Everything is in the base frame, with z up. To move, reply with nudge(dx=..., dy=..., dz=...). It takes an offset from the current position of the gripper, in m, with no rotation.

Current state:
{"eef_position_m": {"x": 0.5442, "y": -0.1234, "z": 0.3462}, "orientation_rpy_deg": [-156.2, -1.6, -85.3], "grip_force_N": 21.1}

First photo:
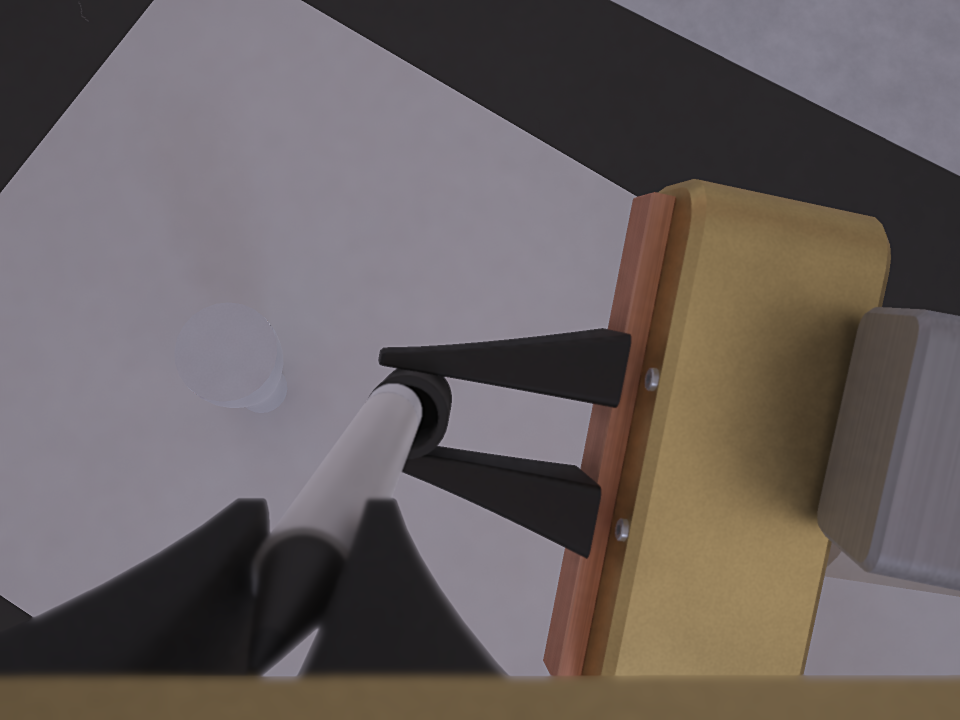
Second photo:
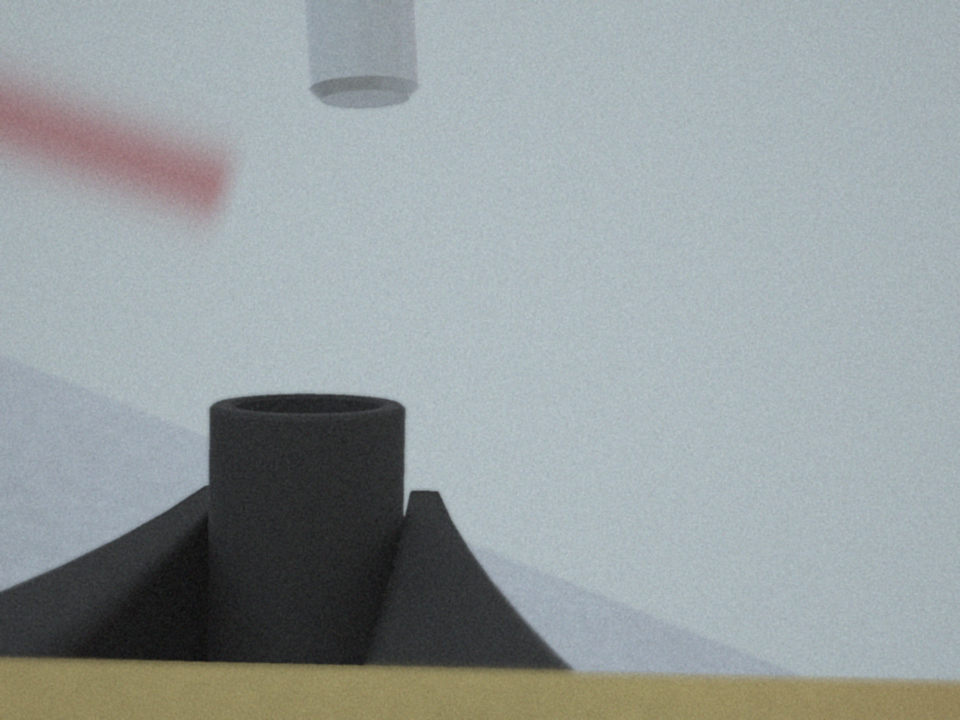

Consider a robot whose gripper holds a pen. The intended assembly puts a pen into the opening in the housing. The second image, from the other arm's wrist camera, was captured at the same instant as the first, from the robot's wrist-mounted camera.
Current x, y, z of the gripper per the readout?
{"x": 0.5442, "y": -0.1234, "z": 0.3462}
